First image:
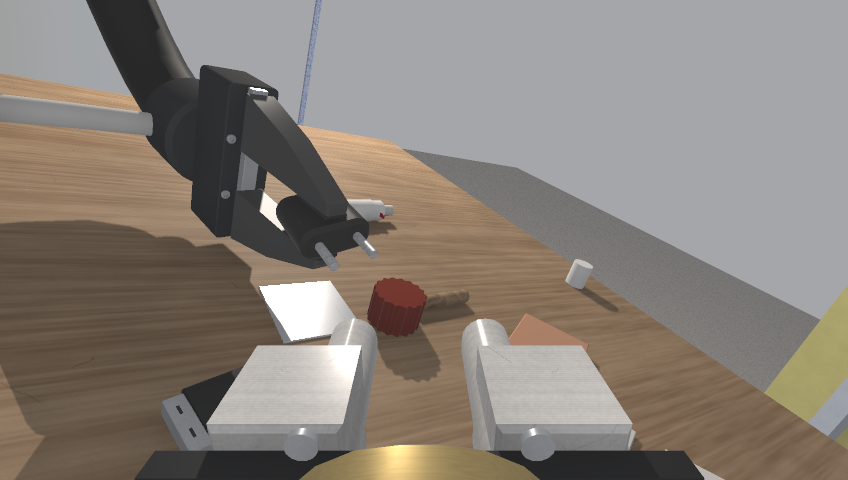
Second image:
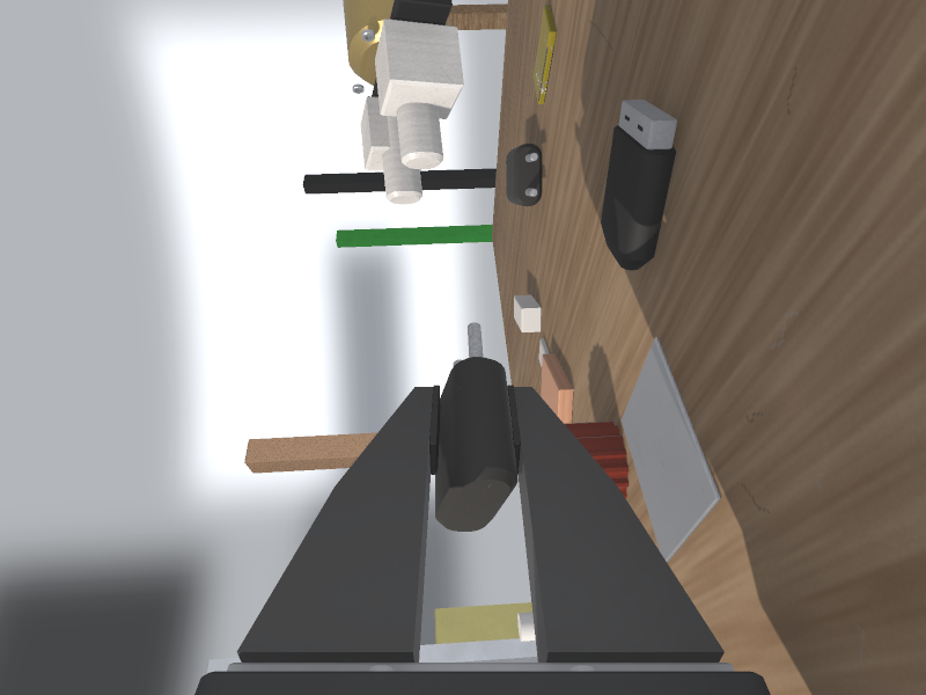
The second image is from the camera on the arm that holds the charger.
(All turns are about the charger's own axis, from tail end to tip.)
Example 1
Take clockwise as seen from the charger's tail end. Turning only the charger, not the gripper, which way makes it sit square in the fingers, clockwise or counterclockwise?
counterclockwise
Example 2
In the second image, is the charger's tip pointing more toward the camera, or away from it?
away
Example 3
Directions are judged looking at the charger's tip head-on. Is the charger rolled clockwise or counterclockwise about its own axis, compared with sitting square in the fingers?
counterclockwise
